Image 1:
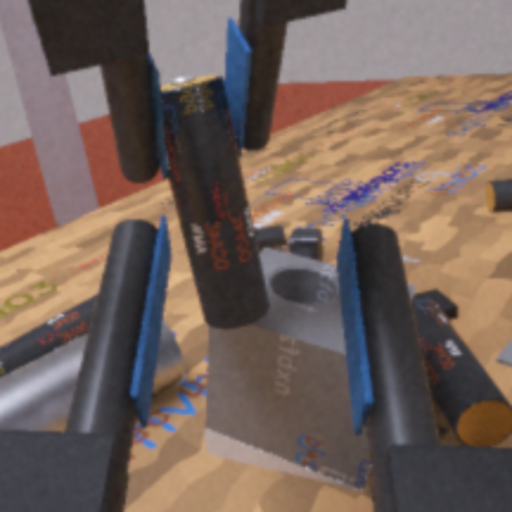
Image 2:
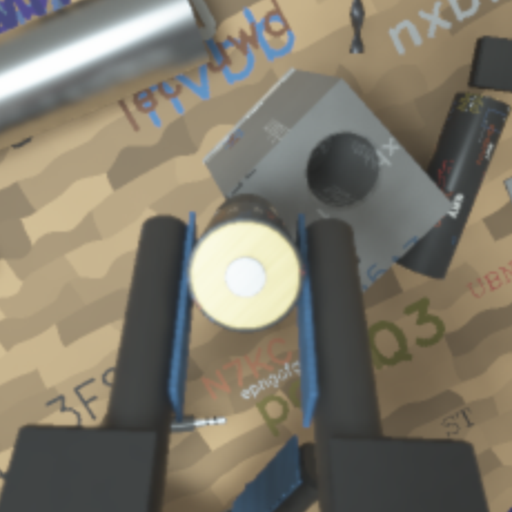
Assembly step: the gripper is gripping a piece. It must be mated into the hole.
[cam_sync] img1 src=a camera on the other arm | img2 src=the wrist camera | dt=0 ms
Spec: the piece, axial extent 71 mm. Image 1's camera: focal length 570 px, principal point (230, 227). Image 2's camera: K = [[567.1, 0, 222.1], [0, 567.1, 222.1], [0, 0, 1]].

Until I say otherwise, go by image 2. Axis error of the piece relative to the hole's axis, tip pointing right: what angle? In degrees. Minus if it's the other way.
11
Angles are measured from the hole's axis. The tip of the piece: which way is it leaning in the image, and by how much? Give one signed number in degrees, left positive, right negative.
-11°
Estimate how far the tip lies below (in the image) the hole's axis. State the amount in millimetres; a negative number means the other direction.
15
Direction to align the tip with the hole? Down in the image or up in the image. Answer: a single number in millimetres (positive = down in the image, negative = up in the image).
-15
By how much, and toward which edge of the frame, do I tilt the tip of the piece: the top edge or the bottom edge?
12° toward the top edge
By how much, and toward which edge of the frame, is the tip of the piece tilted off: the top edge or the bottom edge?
12° toward the bottom edge
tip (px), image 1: (236, 312)
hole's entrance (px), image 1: (303, 283)
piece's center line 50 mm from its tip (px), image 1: (200, 155)
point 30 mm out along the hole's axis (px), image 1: (312, 205)
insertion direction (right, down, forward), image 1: [-0.04, 0.89, 0.45]
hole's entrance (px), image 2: (344, 171)
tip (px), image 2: (246, 228)
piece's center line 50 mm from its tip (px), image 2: (245, 256)
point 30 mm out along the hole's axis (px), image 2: (385, 197)
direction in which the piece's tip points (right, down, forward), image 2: [0.04, -0.11, 0.99]
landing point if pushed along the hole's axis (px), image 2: (243, 223)
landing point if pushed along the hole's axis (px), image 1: (236, 324)
